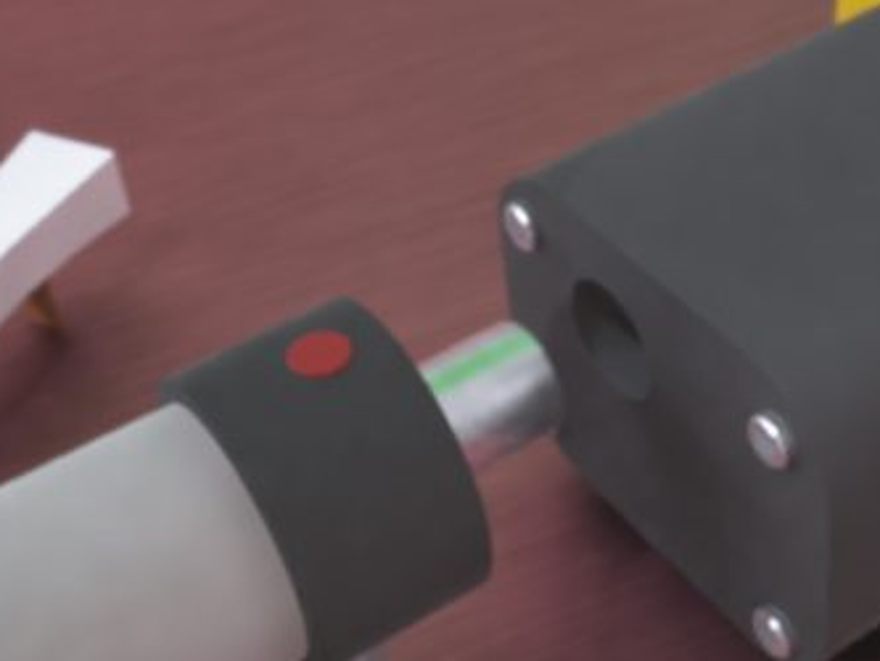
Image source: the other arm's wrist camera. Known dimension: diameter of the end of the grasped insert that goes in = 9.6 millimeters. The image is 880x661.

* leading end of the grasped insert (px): (532, 374)
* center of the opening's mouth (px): (610, 339)
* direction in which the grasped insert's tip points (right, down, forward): [0.80, -0.40, 0.45]
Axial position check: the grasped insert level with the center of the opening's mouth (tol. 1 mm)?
no
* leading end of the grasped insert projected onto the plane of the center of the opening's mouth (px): (617, 328)
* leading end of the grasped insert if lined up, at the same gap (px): (526, 384)
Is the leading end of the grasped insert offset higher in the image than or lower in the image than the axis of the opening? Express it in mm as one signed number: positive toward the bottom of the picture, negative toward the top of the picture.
0
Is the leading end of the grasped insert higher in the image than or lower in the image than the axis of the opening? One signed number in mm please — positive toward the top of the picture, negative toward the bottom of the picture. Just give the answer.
0
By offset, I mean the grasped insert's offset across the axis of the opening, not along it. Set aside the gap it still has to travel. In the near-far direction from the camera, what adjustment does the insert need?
Move it farther from the camera.
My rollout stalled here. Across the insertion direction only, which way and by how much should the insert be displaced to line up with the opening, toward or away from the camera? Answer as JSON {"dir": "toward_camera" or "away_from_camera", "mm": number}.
{"dir": "away_from_camera", "mm": 2}
